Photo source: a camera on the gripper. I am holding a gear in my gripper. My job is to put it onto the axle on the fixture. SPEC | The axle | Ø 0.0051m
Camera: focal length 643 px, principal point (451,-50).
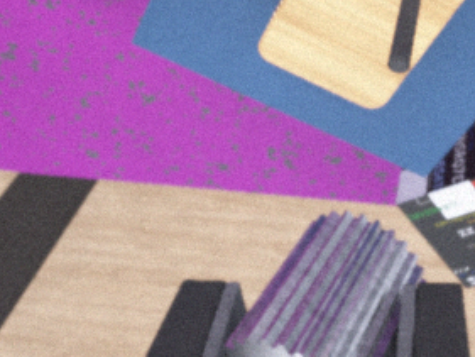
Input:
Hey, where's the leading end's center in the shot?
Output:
(364,264)

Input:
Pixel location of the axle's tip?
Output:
(398,67)

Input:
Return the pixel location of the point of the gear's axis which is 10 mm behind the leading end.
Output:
(332,319)

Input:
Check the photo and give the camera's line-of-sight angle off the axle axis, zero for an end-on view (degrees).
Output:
41 degrees

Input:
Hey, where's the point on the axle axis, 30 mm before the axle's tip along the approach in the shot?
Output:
(377,176)

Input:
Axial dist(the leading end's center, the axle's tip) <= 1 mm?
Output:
No

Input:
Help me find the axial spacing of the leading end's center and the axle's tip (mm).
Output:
46.6 mm

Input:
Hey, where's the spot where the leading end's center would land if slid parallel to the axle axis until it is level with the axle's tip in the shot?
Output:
(400,69)

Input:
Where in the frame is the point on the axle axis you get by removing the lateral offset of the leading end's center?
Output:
(360,261)

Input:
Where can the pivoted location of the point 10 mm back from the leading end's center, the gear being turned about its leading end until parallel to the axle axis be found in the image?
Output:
(352,328)

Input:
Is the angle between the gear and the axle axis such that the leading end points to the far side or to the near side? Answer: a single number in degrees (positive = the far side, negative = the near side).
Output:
3

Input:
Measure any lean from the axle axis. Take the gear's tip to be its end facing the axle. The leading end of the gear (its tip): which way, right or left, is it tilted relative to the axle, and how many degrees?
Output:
Right, 17°

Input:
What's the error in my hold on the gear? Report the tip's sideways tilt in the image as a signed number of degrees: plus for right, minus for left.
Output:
17°
